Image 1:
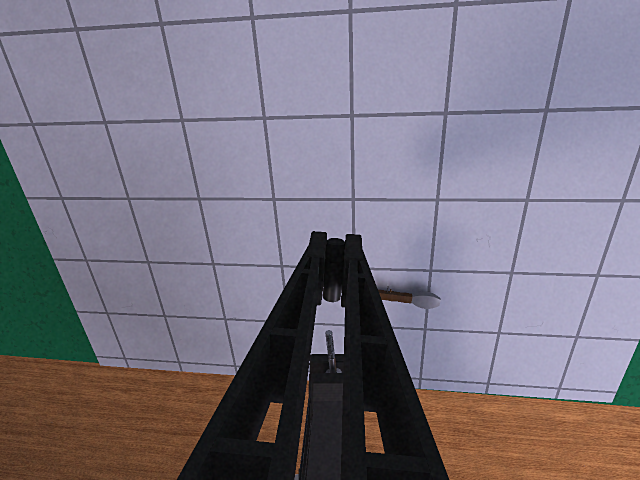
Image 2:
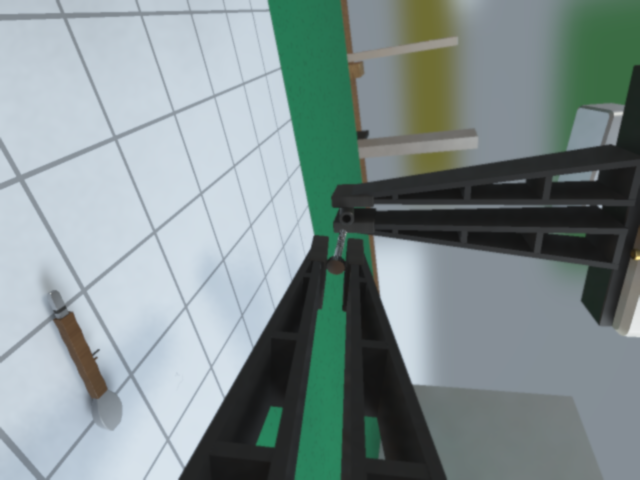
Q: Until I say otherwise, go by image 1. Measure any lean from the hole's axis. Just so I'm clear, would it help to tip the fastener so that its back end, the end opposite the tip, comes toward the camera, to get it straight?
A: Yes
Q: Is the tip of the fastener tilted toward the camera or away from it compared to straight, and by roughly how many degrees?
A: Toward the camera, 6°
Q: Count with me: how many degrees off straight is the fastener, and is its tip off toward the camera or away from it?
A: 6 degrees, toward the camera.
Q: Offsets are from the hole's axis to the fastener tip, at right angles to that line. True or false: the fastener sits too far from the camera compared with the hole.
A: True
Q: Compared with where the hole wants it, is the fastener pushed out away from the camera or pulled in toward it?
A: Pushed out
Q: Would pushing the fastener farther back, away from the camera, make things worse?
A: Yes
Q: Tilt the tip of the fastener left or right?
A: Right
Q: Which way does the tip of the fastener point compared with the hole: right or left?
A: Left
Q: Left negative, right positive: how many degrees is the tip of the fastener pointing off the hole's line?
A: -9°
